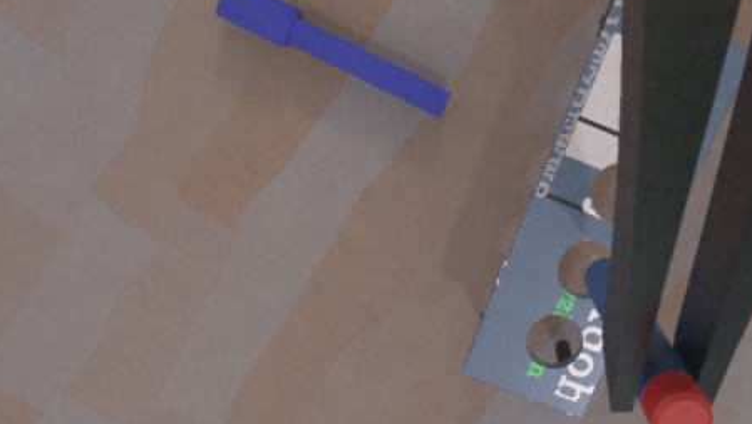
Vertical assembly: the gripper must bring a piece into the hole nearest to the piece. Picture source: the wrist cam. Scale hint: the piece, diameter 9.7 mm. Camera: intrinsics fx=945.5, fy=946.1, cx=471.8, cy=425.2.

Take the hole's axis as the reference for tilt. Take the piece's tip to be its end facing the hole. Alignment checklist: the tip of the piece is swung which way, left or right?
left

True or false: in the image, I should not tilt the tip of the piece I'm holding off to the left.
True

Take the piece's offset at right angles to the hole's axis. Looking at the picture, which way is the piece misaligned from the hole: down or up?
Up
